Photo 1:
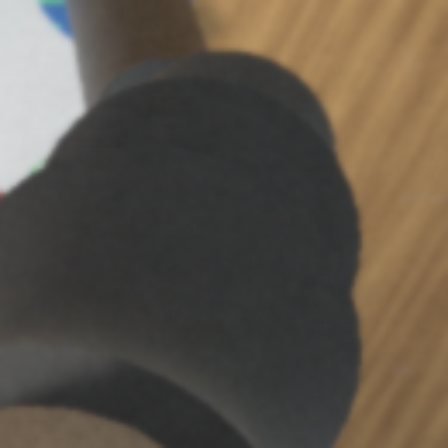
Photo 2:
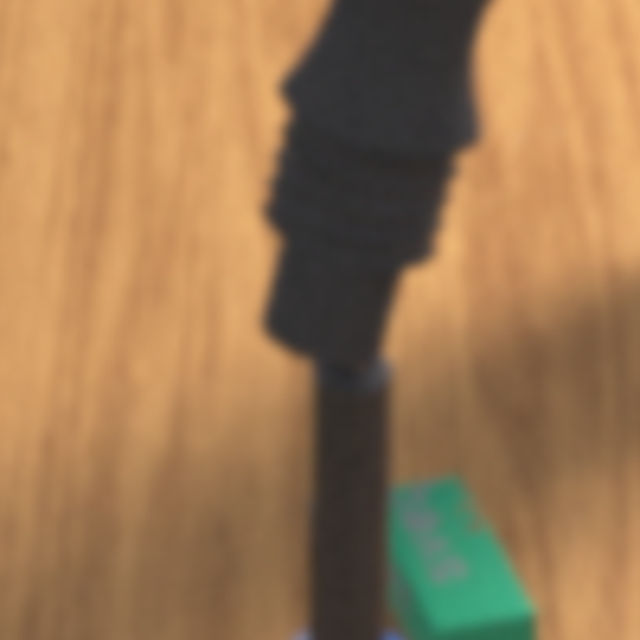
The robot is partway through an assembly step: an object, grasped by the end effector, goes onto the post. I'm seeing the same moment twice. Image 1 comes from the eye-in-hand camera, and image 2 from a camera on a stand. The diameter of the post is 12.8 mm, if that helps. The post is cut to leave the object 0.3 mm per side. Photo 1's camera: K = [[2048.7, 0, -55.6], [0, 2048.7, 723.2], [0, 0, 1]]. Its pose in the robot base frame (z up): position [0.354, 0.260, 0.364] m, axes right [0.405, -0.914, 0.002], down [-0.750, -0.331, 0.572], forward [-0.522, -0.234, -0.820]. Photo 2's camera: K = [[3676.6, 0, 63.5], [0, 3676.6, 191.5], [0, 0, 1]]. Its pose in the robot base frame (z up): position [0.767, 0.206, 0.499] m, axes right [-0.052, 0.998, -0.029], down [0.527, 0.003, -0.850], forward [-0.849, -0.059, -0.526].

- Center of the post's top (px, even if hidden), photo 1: x=162, y=136
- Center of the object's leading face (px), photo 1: x=226, y=157
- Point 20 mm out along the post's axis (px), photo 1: x=184, y=218
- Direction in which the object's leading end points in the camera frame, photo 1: [0.26, -0.59, 0.77]
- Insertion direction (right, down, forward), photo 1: [0.00, -0.57, 0.82]
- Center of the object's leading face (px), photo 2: x=320, y=337
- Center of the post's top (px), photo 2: x=352, y=358
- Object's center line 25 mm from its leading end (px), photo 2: x=359, y=188
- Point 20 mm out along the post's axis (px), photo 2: x=354, y=247
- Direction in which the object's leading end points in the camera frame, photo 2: [-0.20, 0.90, 0.40]
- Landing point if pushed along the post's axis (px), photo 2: x=320, y=365
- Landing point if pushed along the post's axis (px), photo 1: x=220, y=138

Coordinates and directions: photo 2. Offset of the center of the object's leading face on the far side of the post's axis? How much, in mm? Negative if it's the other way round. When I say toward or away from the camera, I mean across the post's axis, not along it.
-2

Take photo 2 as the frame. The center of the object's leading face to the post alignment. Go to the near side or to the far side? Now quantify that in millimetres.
2 mm to the far side

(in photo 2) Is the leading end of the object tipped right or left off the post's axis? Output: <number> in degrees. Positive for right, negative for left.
-13

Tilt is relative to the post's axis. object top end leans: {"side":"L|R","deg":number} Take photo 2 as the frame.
{"side":"R","deg":13}

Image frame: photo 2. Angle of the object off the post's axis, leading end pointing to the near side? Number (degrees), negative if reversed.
+9

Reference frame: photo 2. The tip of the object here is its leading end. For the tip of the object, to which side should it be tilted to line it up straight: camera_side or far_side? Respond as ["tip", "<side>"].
["tip", "far_side"]
